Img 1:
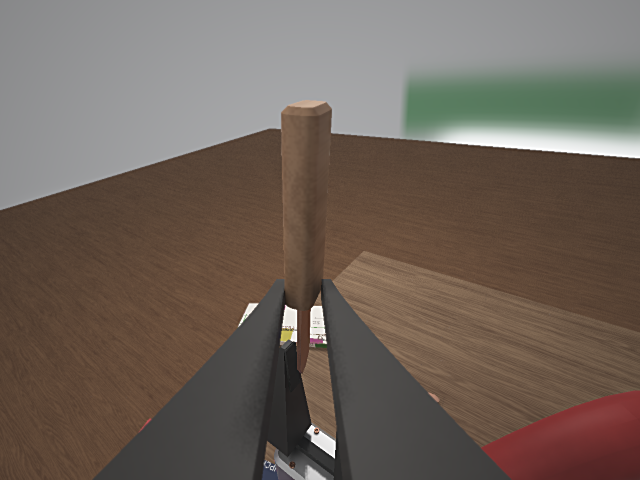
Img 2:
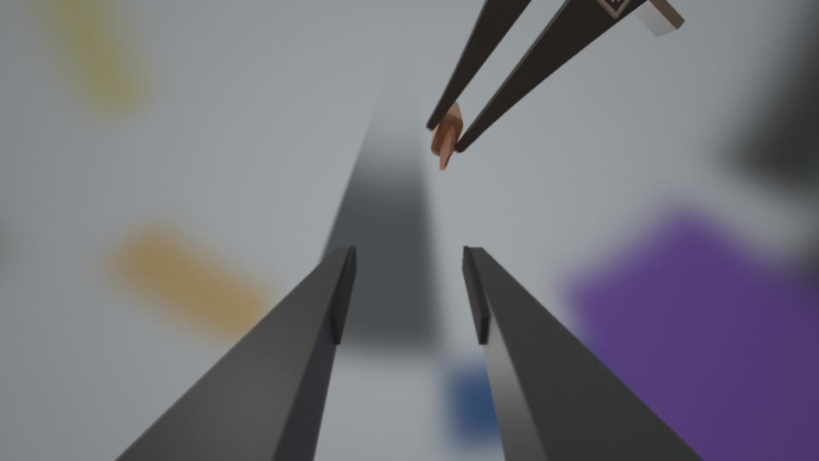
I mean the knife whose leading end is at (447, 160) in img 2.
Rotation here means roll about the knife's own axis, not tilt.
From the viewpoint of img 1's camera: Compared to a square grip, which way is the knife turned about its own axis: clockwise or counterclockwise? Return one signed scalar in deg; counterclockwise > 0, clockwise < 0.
-19

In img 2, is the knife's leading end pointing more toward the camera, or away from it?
Toward

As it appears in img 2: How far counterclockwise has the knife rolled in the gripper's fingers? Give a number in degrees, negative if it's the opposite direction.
19
